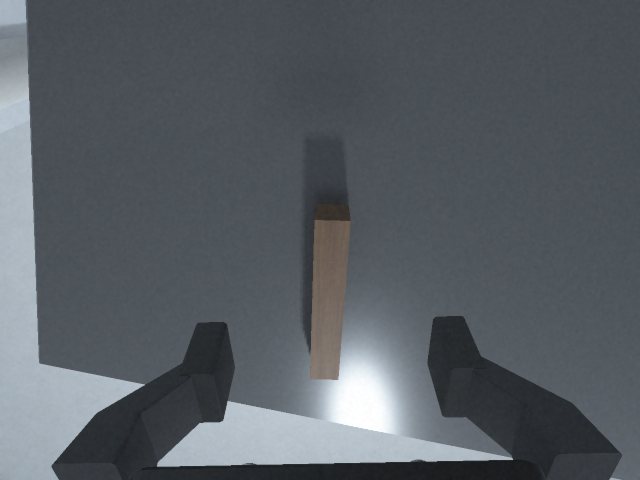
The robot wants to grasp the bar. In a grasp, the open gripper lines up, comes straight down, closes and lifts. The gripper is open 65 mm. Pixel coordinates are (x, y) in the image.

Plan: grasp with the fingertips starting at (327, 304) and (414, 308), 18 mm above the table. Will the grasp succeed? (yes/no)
no
